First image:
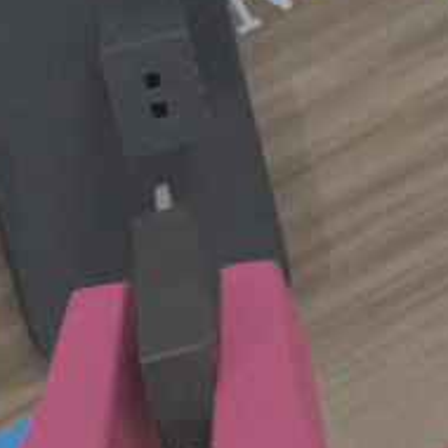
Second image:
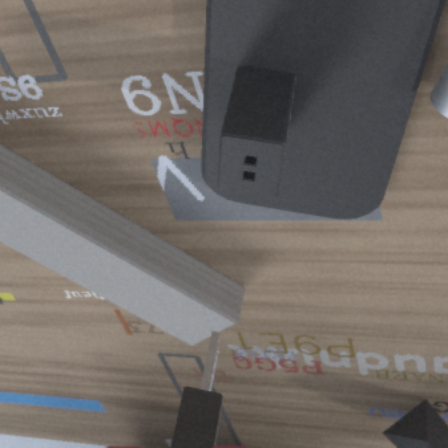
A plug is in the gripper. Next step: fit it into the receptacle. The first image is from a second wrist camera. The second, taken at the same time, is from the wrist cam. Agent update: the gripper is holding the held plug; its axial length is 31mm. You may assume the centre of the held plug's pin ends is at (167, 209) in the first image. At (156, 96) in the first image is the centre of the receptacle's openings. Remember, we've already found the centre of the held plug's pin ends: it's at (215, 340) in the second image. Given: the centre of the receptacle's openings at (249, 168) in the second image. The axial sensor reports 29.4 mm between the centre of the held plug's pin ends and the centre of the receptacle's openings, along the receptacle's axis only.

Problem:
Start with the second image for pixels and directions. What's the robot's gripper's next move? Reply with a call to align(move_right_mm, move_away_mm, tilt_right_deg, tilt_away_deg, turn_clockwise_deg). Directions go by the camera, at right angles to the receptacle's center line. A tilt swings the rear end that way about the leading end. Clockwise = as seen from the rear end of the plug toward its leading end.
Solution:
align(0.0, 0.0, 0, 0, 0)
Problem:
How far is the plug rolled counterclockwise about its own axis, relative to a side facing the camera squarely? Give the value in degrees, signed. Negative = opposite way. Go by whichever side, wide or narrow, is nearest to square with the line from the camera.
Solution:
4
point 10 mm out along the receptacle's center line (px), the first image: (159, 129)
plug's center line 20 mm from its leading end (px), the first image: (178, 324)
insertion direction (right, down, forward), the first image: [-0.13, -0.21, 0.97]
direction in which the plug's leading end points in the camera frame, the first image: [-0.13, -0.21, 0.97]
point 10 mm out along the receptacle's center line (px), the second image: (239, 219)
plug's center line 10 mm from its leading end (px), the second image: (200, 417)
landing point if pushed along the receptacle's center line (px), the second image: (249, 168)
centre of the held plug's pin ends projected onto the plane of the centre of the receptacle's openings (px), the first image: (156, 96)
